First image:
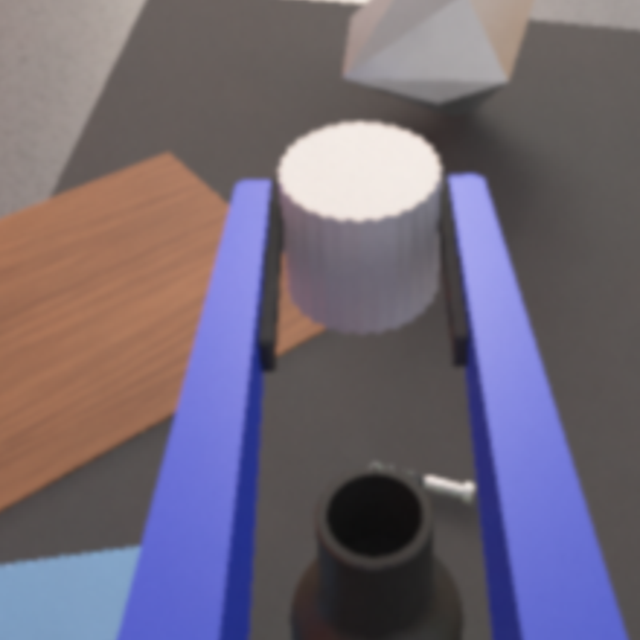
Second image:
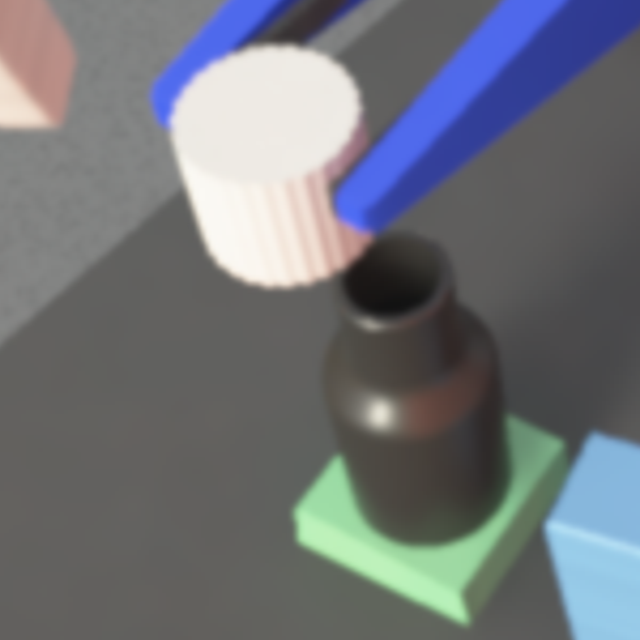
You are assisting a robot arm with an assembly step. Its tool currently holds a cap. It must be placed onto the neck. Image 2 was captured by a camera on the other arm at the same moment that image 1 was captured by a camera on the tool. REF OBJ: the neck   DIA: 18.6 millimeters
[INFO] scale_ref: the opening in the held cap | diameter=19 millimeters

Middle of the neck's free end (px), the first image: (374, 514)
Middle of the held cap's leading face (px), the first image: (362, 278)
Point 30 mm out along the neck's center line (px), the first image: (371, 377)
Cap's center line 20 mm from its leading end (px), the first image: (359, 173)
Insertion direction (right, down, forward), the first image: [0.01, 0.86, 0.52]
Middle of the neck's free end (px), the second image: (392, 276)
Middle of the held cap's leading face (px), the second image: (292, 215)
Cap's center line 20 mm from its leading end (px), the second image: (267, 118)
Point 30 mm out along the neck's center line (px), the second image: (366, 152)
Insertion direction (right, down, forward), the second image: [-0.04, 0.63, 0.77]
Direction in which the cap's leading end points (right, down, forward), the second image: [-0.04, 0.63, 0.77]
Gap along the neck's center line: 33.9 mm
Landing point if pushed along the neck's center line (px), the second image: (329, 354)
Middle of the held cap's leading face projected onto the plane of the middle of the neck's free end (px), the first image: (366, 430)
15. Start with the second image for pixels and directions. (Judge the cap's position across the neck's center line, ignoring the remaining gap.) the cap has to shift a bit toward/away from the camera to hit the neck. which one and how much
away, 11.3 mm
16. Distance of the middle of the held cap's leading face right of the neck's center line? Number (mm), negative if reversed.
-11.5
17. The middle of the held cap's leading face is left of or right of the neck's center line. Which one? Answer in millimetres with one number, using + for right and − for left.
-11.5
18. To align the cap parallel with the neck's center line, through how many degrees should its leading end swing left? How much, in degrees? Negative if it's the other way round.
0
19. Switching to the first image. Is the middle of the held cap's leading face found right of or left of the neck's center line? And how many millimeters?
Left, 1.0 mm
